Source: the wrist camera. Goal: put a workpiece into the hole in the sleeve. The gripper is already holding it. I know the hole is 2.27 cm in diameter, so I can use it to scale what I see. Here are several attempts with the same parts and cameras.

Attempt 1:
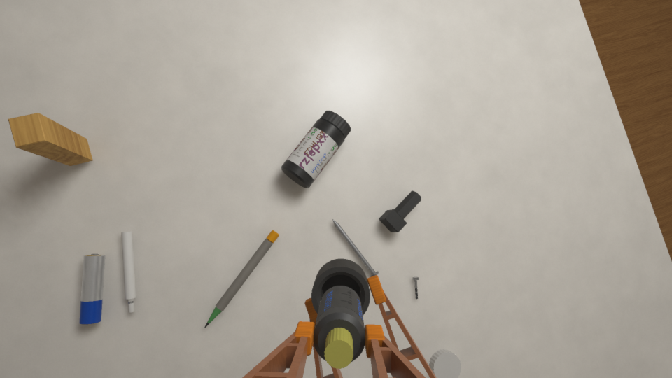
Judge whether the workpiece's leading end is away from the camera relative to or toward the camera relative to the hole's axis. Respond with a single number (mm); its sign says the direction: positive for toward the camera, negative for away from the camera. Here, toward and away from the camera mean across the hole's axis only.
1
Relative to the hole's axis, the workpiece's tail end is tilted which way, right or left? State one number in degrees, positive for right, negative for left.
0
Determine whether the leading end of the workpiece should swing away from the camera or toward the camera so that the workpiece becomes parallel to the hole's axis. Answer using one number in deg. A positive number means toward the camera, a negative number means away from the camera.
0

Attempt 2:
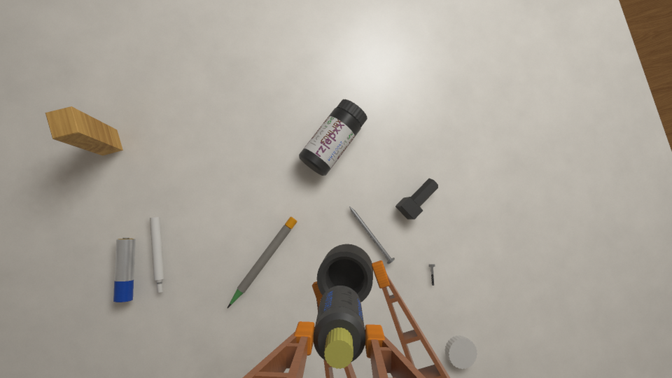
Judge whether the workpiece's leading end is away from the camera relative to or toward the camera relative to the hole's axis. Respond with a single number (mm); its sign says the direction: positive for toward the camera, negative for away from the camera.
-5
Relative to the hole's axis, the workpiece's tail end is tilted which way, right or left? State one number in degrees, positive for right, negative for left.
4
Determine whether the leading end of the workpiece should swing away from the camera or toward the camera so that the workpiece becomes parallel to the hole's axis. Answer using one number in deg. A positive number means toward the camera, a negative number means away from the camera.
3

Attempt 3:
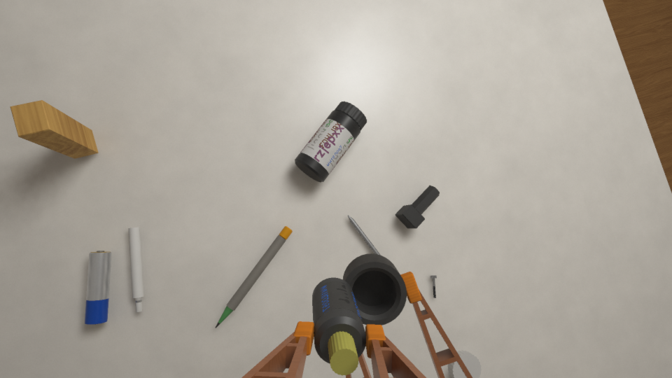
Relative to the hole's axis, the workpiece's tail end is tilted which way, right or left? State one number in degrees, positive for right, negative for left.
5
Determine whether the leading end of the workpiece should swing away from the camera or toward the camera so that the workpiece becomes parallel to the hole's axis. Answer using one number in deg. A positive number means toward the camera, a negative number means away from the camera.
-8

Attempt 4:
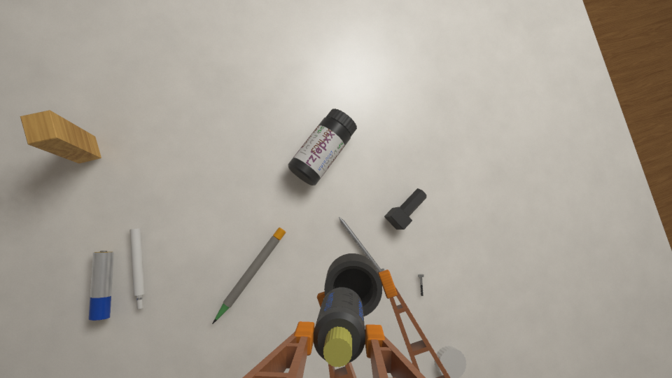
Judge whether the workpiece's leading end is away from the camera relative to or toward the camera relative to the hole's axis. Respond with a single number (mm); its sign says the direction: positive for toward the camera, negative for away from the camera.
-3
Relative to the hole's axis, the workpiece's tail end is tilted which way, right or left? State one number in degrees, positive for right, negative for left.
-1
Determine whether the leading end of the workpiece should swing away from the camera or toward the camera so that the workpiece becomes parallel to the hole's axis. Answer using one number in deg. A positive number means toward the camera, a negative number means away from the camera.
2

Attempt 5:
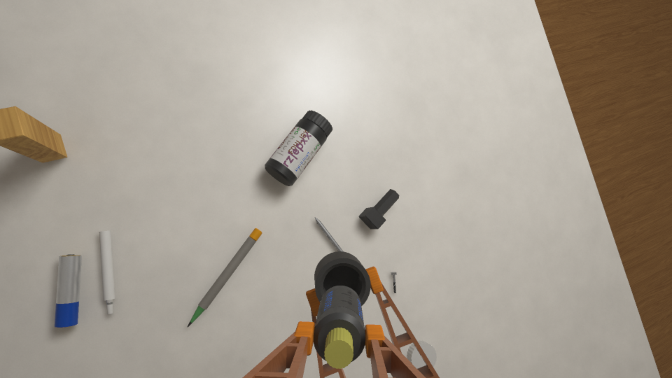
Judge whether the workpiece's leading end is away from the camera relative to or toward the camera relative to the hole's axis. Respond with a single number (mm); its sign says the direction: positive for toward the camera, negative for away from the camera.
-1
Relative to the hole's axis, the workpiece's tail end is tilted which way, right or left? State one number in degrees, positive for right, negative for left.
-5

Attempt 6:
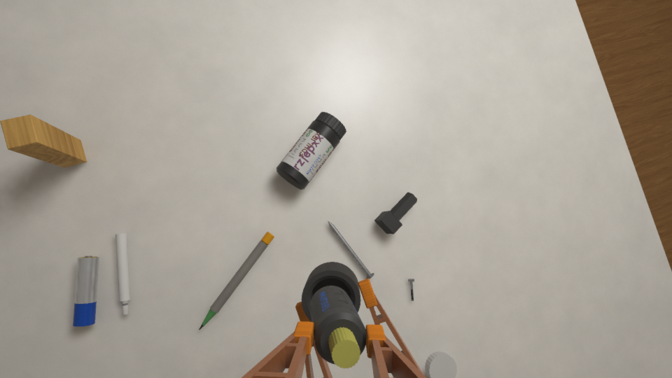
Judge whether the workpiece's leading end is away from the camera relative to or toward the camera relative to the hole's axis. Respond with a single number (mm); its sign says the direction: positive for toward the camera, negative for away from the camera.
3
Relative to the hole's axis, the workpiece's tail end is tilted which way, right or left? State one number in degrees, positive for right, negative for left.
8
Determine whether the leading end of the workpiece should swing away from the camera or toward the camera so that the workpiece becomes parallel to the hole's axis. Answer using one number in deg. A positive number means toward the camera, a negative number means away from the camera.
1

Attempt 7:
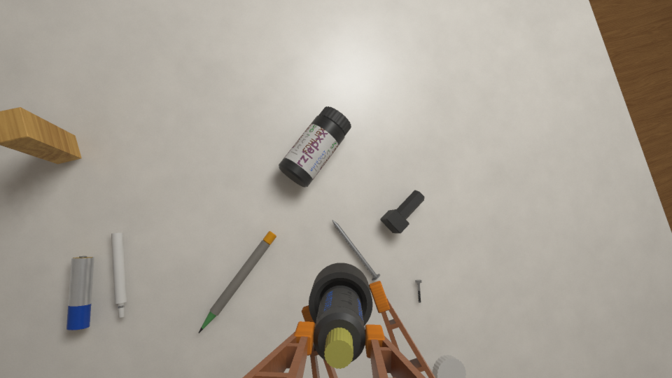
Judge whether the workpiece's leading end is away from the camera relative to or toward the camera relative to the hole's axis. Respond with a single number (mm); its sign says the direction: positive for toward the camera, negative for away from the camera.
0
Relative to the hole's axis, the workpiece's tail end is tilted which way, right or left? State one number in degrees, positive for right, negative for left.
0
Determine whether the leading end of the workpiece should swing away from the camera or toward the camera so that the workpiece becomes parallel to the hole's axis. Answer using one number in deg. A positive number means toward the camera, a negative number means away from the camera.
0

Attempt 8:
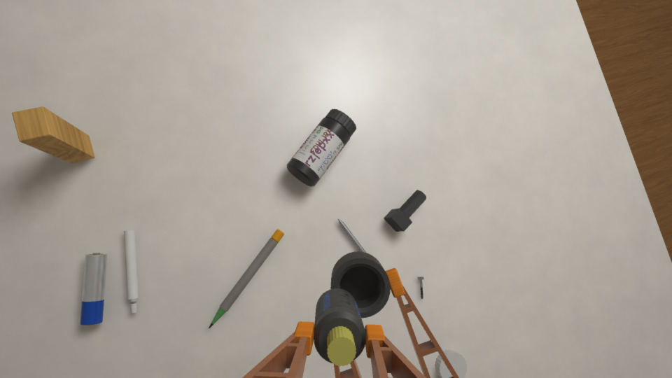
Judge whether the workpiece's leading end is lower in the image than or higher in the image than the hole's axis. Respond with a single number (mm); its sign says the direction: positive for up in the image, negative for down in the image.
-6
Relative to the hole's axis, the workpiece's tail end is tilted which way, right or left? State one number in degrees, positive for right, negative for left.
2
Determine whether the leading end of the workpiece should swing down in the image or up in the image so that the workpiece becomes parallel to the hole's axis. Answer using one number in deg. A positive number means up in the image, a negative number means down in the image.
2
